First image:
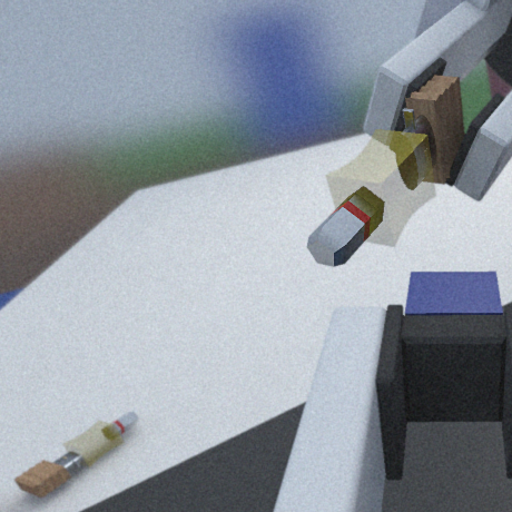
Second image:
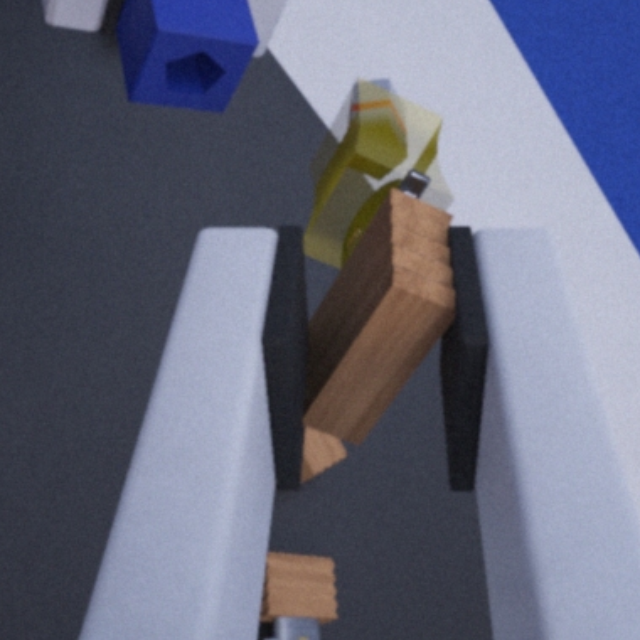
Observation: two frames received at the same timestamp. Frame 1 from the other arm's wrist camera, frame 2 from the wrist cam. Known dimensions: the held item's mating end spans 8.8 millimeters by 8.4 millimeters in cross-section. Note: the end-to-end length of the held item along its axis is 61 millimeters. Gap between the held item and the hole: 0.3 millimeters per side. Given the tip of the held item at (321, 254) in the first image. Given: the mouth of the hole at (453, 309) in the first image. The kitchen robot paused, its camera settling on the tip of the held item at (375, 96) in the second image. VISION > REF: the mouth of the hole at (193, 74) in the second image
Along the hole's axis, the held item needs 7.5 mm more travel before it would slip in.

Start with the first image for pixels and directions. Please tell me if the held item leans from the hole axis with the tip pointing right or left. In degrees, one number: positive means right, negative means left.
-19
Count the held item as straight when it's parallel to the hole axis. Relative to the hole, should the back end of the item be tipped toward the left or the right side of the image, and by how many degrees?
Toward the left side, 19 degrees
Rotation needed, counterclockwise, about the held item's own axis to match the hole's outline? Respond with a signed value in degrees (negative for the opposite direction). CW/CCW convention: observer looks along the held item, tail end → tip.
3
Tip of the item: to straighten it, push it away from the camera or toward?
Toward
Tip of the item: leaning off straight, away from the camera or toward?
Away
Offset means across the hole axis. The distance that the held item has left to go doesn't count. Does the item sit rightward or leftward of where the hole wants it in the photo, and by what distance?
Leftward, 26.8 mm
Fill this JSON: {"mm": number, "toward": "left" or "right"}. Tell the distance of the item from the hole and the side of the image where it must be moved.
{"mm": 26.8, "toward": "right"}
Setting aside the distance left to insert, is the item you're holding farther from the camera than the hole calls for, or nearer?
Nearer
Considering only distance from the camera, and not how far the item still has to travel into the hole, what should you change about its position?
Move it farther from the camera
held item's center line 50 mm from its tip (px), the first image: (432, 135)
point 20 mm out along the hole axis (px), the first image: (453, 265)
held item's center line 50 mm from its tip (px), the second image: (374, 298)
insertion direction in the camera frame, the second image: [-0.25, -0.84, 0.48]
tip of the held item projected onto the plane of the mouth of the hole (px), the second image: (362, 60)
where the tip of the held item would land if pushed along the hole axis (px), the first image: (313, 270)
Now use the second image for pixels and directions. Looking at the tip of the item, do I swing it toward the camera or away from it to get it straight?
Toward
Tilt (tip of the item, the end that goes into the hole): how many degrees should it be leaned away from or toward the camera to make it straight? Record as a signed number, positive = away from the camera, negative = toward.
-27°
